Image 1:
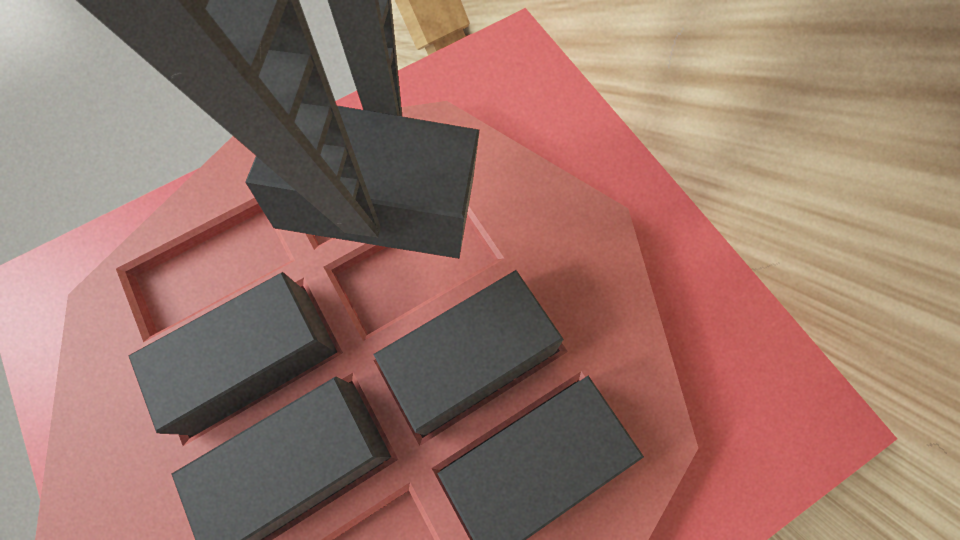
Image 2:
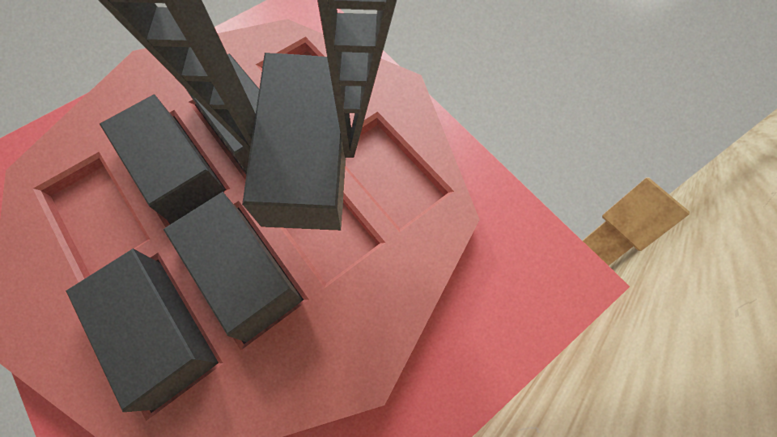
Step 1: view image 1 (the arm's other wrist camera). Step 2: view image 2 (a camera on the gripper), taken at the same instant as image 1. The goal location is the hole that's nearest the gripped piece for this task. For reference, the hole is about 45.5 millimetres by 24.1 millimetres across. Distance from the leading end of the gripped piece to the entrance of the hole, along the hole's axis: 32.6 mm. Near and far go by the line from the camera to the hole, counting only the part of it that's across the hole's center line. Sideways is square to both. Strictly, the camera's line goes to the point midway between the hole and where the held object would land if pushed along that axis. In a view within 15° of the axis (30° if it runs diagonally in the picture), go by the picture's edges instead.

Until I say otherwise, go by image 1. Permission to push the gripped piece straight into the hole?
No. Tilt the gripped piece's tail end 7° left, pivoting on its leading end. Turn it 40° counterclockwise, as seen from its tail end. Shift the gripped piece 2.6 mm right and 4.5 mm toward the camera. Then slide it straight in.
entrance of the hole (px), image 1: [413, 262]
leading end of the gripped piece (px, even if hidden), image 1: [378, 204]
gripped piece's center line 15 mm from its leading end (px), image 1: [370, 168]
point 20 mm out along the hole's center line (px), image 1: [402, 236]
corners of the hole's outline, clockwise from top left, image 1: [329, 268], [457, 197], [497, 257], [365, 334]
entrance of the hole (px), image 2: [317, 216]
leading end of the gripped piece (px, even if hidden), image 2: [308, 159]
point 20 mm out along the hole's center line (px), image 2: [307, 191]
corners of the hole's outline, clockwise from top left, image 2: [258, 191], [310, 158], [380, 242], [325, 282]
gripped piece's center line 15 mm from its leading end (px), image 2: [301, 135]
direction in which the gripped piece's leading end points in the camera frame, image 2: [-0.07, 0.30, 0.95]
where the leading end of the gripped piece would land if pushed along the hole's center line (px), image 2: [325, 205]
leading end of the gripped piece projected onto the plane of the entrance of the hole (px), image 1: [400, 253]
